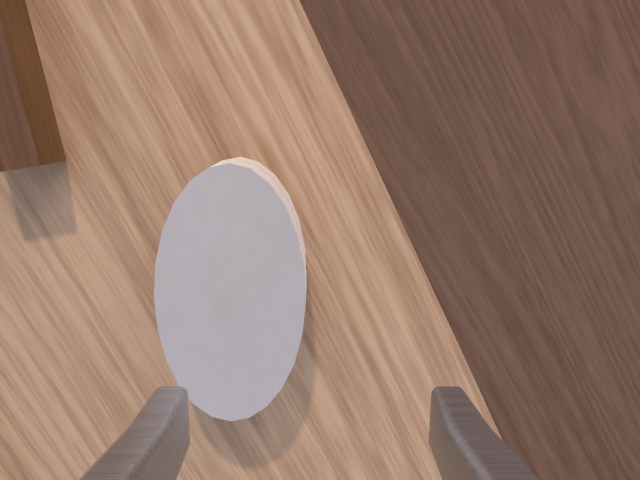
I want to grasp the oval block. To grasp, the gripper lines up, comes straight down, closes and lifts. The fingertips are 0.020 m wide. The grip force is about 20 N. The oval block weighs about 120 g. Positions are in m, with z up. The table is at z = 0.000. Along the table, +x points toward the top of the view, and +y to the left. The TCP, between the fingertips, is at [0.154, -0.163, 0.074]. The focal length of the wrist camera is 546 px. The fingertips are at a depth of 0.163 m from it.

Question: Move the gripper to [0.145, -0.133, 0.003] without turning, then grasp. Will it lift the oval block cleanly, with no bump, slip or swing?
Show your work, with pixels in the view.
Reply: Open fingertips: [154, 349] and [323, 349]
Their height above the table: 0.003 m
Way in: clear.
The fingers overlap it by 0.026 m from their tips.
Width at the pads: 0.048 m
Once gripped, the pads press on it about 15° from head-on.
Weight: about 120 g
Center of mass: [235, 286], 0.031 m horizontally from the middle of where it's gripped
The pads can hold that.
Answer: Yes

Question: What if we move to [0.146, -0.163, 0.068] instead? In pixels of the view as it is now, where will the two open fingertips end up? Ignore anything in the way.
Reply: [194, 432] and [424, 432]
